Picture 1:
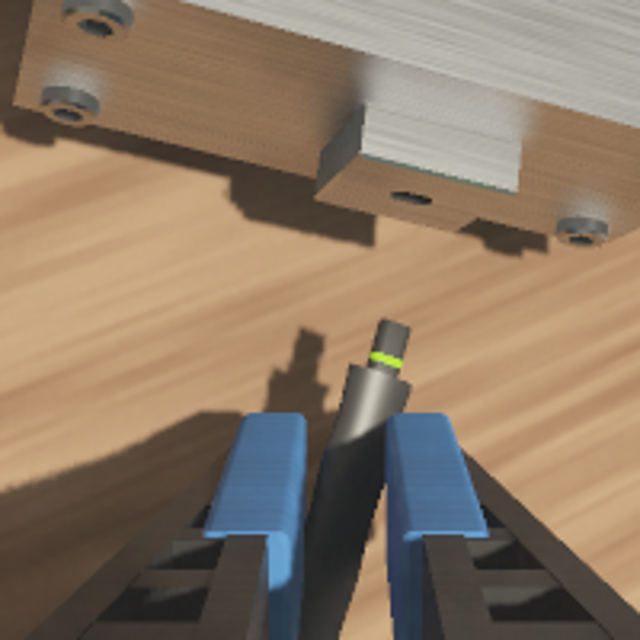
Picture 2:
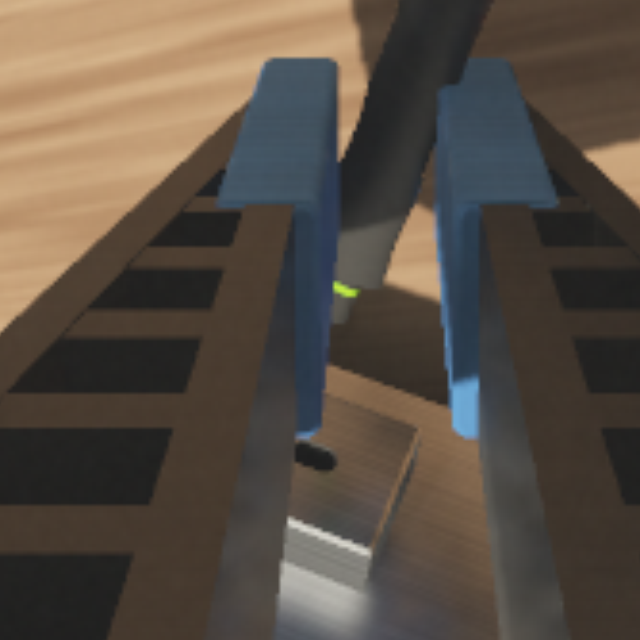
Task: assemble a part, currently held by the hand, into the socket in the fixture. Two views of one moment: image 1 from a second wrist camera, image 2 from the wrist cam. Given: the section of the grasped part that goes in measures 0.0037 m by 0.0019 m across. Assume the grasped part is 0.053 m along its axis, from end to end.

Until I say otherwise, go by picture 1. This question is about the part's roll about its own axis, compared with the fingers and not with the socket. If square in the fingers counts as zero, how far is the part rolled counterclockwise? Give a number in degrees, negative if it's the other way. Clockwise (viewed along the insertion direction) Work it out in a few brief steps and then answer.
Across its tip, its midline runs from [380, 318] to [410, 329]
Square in the fingers, that would run from [379, 319] to [412, 328]
So it's rolled about 21° clockwise
=> -21

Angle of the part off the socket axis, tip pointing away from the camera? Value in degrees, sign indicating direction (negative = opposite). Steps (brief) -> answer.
If it were straight, the part would be seen about 75° from end-on
It's seen about 77° from end-on
Its tail end leans 77 - 75 = 2° away from the camera, so its tip points towards the camera
=> -2

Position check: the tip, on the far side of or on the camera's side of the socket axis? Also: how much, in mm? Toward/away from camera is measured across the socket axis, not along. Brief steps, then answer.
Picture 1: tip at [395, 324], socket at [411, 198]
Picture 2: tip at [329, 312], socket at [314, 455]
Let g be the gap along the axis, d the offset away from picture 1's camera, and s the offset to the right in picture 1
s ≈ -0.1 mm
In picture 1 it looks 13.4 mm out along the axis: 0.94 g + 0.35 d = 13.4
In picture 2 it looks 12.5 mm out along the axis: 0.61 g + 0.79 d - 0.08 s = 12.5
Solving: g = 11.7 mm, d = 6.7 mm
=> far side, 6.7 mm

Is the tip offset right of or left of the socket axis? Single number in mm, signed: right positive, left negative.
-0.1

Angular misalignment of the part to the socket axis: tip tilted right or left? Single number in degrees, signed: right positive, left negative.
9

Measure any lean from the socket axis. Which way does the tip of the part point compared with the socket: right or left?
Right

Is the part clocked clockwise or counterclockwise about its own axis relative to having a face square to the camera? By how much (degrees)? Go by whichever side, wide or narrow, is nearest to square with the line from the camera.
Hard to tell from this view: somewhere between 55° clockwise and 11° clockwise. A closer look or another angle would help.
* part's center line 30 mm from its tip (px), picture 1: [316, 602]
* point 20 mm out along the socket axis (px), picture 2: [337, 305]
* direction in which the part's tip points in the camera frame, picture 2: [-0.28, 0.82, 0.51]
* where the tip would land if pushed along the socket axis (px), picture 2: [317, 397]
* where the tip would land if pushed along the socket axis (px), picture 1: [408, 219]

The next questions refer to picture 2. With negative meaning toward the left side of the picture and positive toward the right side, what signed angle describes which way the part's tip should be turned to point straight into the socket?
+9°

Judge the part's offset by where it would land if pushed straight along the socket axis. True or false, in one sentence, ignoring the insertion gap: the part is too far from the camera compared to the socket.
True, it is too far from the camera.

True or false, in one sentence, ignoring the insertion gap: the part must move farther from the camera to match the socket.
False, it must not move farther from the camera.
